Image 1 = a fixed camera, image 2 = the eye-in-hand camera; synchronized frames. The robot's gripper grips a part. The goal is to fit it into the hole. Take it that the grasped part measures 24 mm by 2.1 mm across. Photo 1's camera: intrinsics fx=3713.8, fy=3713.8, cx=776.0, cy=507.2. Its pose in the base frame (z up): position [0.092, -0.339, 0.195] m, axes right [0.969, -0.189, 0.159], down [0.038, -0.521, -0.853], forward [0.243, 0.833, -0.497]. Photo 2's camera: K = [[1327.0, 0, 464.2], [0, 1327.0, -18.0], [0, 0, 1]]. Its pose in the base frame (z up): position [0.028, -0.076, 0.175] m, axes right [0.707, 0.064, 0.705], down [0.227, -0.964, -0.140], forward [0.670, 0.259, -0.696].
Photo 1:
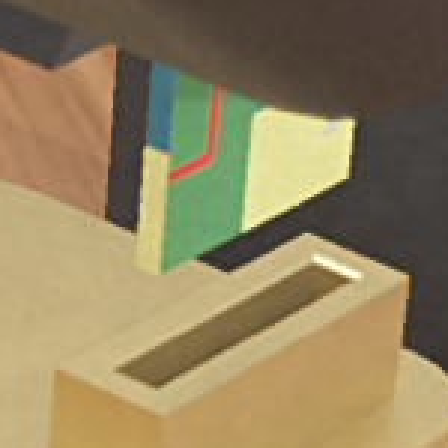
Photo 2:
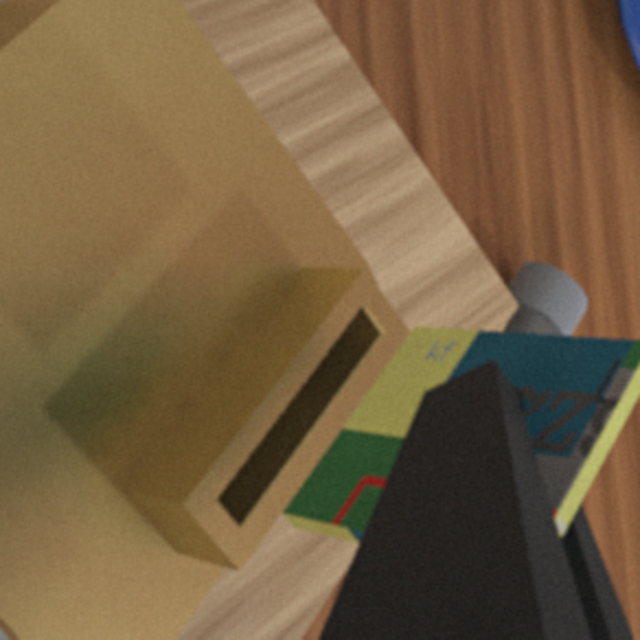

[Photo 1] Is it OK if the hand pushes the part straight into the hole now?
Yes. It's lined up and straight, so push it straight in.
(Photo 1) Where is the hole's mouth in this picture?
(238, 320)
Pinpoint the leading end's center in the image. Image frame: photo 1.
(245, 222)
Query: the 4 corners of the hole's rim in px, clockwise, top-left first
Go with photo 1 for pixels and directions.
(111, 367), (314, 257), (357, 275), (156, 387)
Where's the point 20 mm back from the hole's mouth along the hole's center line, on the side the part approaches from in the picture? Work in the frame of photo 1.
(261, 85)
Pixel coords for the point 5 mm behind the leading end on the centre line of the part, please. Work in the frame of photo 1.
(250, 163)
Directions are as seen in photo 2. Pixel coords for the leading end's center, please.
(356, 421)
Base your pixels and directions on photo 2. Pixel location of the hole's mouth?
(306, 411)
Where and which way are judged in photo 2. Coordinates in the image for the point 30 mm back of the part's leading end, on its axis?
(580, 453)
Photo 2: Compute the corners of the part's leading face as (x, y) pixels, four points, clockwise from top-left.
(413, 326), (423, 339), (292, 527), (280, 512)
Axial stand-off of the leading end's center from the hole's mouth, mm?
8.6 mm
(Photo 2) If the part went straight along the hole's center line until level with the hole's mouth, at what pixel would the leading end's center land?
(303, 414)
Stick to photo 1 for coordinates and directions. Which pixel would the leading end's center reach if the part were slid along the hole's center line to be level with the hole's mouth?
(235, 321)
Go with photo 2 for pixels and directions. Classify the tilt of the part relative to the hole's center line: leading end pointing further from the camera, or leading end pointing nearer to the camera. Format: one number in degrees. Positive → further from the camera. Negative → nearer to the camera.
0
